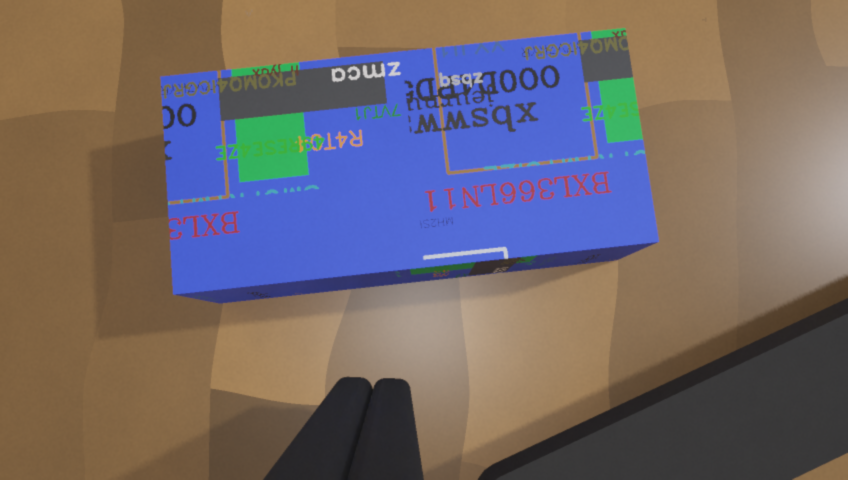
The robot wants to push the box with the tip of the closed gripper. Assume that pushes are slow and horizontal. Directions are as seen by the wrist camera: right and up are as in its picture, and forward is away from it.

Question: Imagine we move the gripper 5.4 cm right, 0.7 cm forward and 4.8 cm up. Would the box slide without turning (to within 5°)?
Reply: No
